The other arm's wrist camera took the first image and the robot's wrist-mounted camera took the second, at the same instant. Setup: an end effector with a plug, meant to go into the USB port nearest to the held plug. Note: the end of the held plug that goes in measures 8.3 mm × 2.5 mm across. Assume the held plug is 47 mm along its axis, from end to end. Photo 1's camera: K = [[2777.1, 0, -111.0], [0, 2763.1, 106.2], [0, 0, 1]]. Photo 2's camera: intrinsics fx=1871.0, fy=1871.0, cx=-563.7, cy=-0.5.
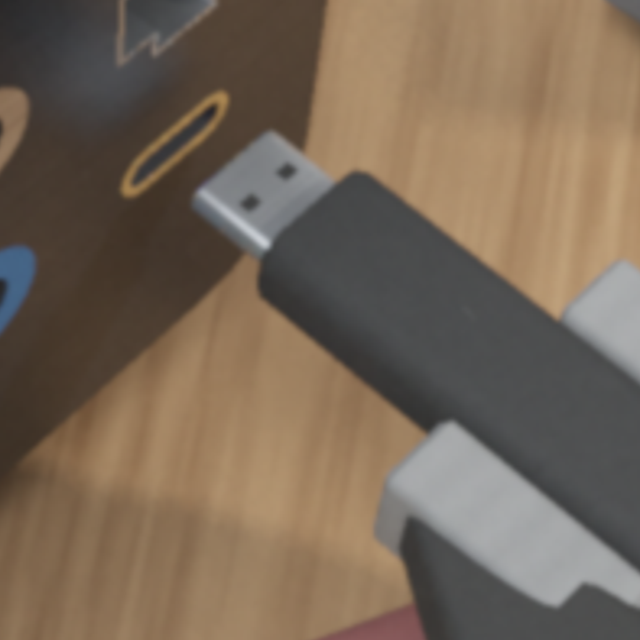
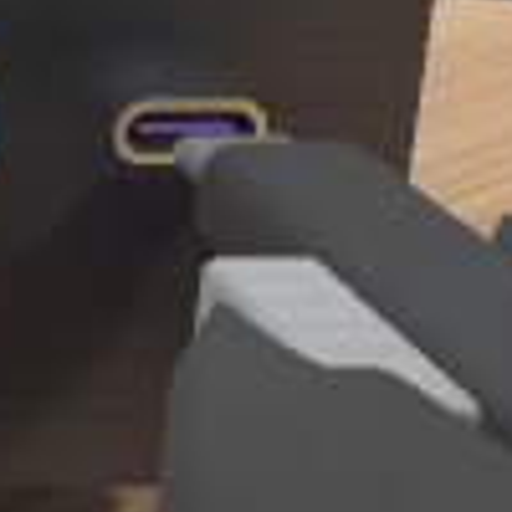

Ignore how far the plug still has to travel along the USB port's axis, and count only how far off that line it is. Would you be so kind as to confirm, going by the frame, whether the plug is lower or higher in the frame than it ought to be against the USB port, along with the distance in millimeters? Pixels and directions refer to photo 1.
Higher, 1.1 mm
